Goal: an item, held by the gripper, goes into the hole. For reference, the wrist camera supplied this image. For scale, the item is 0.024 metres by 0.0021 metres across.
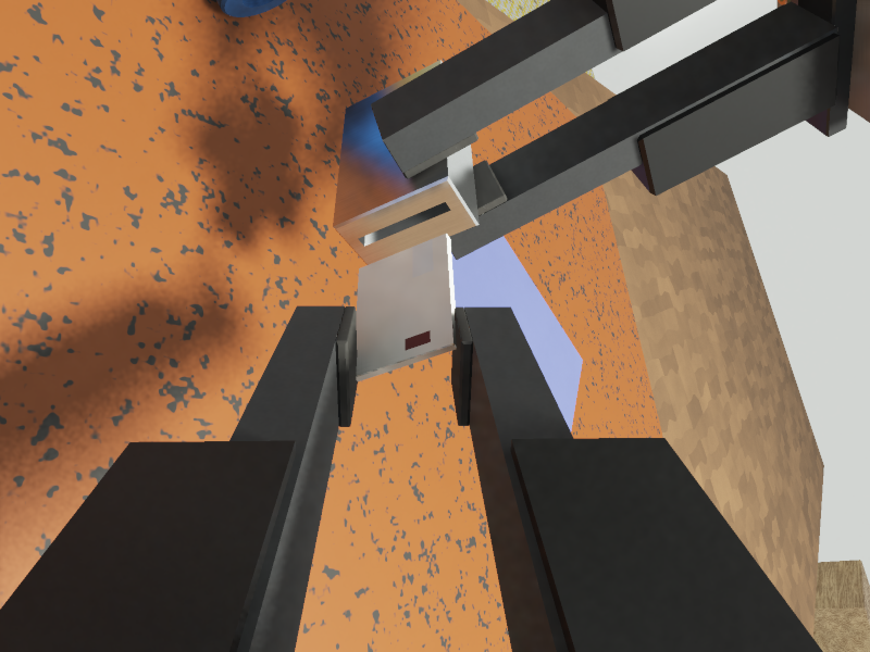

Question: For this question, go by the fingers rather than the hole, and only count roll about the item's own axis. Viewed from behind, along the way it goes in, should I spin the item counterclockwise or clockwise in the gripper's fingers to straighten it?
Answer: clockwise
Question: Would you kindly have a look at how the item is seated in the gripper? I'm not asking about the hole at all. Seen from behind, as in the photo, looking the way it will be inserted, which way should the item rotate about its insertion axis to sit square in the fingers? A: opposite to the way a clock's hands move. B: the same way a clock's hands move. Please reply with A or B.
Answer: B
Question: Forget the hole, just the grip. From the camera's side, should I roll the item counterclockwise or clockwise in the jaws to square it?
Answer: clockwise
